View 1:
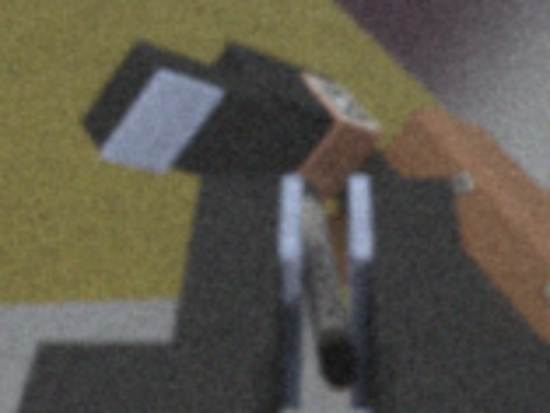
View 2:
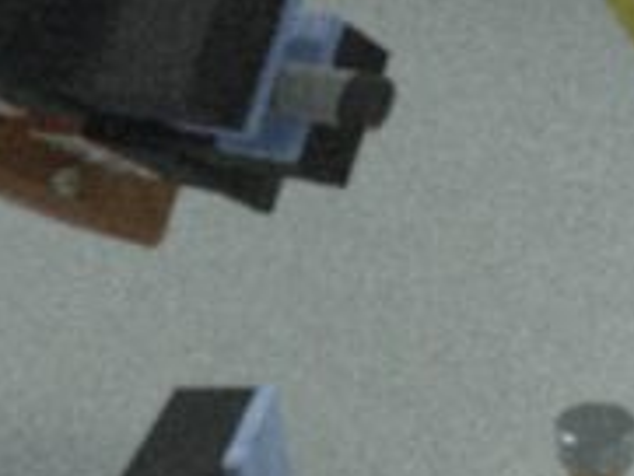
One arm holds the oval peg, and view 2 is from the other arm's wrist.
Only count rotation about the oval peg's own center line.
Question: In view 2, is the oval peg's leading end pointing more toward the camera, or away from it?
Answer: Toward

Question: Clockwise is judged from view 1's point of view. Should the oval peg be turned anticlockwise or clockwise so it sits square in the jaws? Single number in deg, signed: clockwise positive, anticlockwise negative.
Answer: 7.7

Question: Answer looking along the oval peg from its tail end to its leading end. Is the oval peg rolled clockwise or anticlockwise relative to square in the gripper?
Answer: Anticlockwise
